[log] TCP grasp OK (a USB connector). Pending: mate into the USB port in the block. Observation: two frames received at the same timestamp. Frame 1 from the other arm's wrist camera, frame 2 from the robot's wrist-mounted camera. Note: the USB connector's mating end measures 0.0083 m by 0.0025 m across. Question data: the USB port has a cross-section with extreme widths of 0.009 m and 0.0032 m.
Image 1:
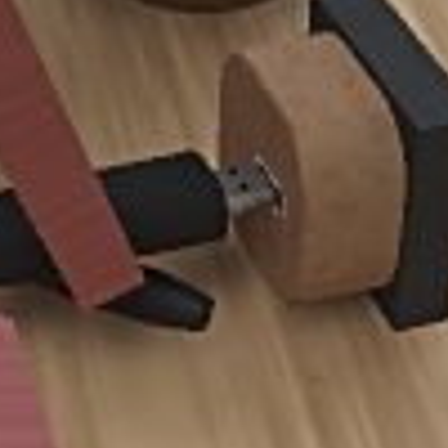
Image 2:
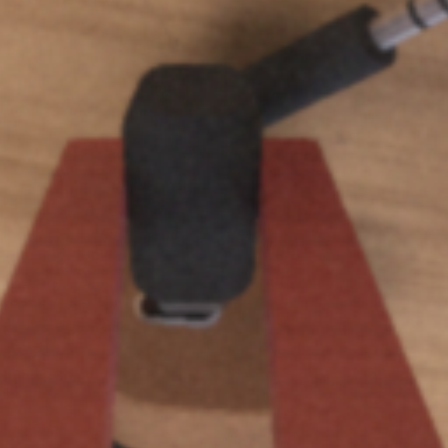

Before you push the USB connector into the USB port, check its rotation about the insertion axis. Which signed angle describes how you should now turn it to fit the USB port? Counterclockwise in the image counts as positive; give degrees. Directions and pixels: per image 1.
-5°
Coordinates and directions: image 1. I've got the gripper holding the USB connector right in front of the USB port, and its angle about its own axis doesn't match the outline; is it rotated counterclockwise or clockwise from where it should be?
It's rotated 5° counterclockwise from where it should be.
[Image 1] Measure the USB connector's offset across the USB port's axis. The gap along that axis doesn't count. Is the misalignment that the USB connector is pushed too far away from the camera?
Yes
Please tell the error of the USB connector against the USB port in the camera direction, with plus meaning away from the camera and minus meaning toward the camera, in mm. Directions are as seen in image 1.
+1.7 mm
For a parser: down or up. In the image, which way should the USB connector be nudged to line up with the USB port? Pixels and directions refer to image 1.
down
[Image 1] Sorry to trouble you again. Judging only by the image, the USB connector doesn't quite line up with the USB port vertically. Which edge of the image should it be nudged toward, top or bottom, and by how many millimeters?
Bottom, 0.7 mm
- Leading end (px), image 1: [263, 182]
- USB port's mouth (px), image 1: [269, 186]
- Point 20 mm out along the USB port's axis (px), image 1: [116, 219]
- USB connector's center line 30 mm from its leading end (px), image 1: [33, 231]
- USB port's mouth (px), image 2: [177, 307]
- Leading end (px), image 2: [192, 303]
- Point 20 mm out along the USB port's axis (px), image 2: [175, 214]
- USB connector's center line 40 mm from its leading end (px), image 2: [192, 94]
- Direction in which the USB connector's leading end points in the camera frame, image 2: [0.00, 0.61, 0.79]
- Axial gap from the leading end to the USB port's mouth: 0.1 mm
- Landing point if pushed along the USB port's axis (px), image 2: [192, 304]
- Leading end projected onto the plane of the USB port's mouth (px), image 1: [264, 182]
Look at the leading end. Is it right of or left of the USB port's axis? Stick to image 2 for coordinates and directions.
Right
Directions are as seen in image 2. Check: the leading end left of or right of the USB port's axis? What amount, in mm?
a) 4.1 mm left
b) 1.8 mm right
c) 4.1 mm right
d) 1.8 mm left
b
